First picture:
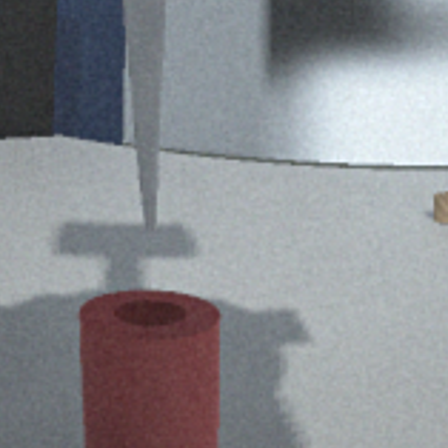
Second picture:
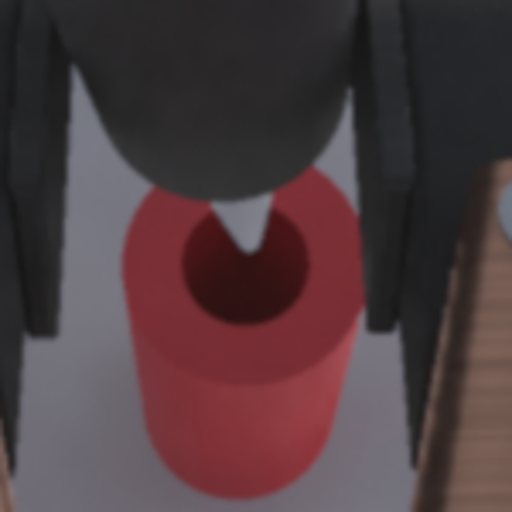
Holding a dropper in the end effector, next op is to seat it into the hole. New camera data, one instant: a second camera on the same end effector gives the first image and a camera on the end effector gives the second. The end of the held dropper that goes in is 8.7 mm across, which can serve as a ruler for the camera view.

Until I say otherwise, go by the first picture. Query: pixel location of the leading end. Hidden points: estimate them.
(150, 228)
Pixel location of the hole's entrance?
(149, 312)
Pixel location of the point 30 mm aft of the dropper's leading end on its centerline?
(145, 39)
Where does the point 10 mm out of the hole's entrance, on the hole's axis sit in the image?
(149, 256)
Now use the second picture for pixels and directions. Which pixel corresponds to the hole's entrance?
(245, 263)
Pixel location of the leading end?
(248, 239)
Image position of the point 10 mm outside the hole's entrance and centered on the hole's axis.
(247, 230)
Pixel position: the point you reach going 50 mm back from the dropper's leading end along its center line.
(225, 98)
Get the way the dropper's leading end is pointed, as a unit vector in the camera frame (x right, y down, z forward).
[0.00, 0.29, 0.96]
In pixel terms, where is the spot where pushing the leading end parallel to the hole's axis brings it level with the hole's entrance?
(246, 290)
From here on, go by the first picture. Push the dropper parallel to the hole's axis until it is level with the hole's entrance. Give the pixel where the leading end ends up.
(150, 318)
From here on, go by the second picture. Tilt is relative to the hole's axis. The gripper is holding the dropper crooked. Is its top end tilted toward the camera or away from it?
toward
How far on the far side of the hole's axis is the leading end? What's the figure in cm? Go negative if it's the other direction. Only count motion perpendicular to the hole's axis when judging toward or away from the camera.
-0.3
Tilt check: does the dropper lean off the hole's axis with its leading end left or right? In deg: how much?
right, 2°
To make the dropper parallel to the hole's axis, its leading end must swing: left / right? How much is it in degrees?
left, 2°
